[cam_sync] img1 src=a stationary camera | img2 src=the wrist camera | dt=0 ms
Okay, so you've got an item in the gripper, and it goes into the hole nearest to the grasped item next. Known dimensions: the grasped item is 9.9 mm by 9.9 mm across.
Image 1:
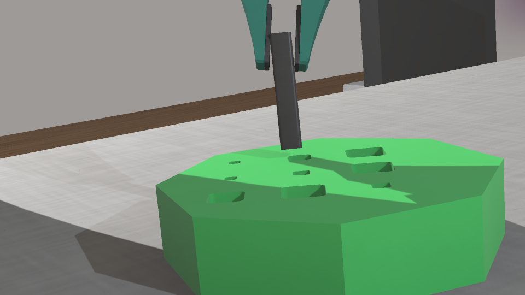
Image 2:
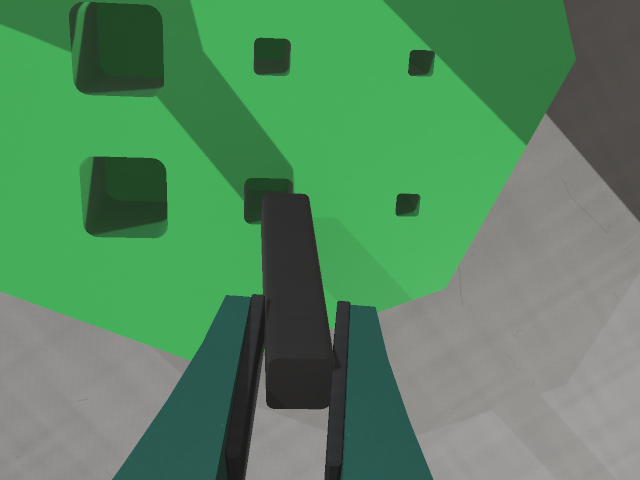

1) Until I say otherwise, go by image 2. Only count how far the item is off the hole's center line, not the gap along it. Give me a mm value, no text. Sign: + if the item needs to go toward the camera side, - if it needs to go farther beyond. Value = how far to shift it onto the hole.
2
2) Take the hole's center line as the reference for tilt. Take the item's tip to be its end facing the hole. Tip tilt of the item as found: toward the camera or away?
As found, the tip is tilted 10° toward the camera.
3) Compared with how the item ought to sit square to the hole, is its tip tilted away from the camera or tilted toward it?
Toward it
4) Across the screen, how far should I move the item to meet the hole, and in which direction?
3 mm to the left
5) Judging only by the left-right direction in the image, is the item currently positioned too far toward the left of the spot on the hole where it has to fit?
No
